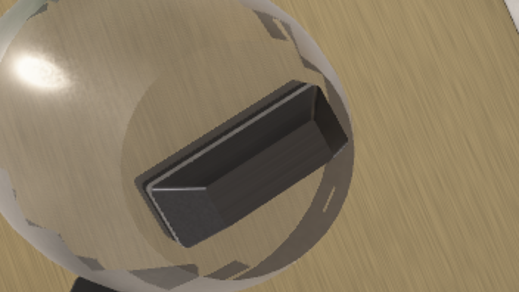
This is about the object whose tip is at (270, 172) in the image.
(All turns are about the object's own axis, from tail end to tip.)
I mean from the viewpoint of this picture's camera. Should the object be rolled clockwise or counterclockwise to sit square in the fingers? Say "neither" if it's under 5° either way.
Clockwise

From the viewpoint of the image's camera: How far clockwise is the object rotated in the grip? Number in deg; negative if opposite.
-24

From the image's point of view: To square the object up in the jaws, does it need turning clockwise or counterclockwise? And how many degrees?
Clockwise, 24°

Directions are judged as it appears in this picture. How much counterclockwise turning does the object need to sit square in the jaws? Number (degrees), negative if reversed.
-24
